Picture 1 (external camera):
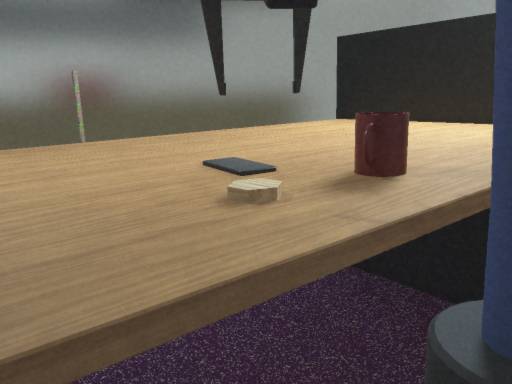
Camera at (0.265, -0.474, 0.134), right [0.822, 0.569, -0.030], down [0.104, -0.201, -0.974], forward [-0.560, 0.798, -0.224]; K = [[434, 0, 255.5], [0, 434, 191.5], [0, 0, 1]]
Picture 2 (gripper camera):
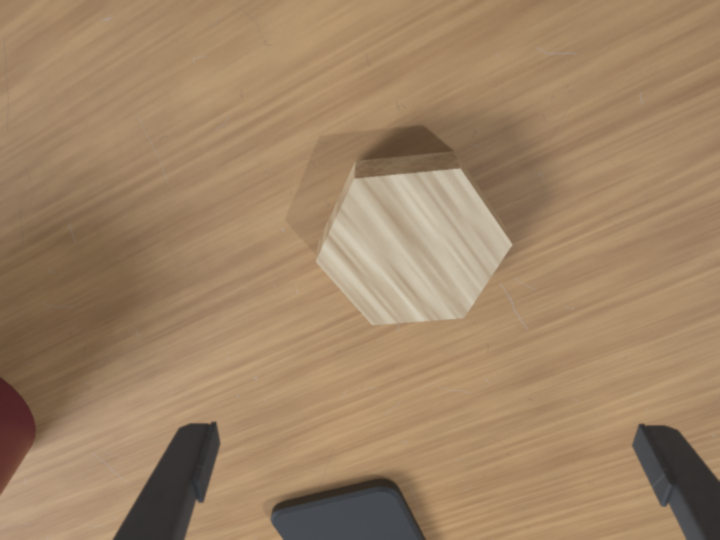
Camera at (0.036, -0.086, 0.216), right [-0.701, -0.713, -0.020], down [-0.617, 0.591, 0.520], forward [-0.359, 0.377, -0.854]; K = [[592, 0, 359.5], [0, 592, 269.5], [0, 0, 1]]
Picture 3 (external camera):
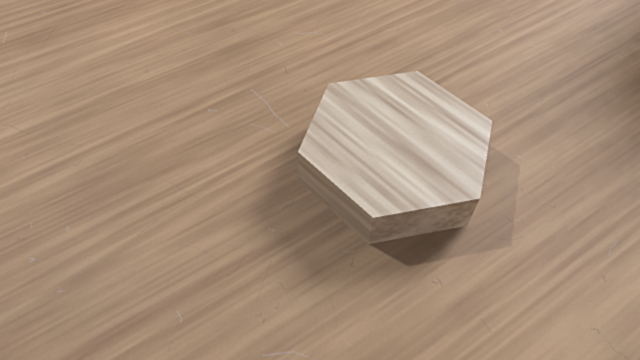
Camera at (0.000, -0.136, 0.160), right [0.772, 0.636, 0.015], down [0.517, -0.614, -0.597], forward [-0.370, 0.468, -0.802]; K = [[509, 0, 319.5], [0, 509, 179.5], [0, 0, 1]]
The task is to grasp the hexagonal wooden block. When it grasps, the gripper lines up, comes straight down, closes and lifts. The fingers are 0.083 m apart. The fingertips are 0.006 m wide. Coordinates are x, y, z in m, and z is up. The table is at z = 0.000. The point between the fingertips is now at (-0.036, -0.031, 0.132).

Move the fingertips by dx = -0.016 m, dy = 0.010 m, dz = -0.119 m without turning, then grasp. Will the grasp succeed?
Yes
